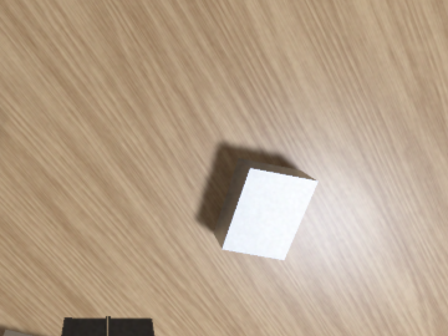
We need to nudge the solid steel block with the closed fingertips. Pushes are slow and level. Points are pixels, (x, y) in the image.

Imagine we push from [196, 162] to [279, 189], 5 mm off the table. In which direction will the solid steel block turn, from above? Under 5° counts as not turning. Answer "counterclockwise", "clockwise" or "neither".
clockwise
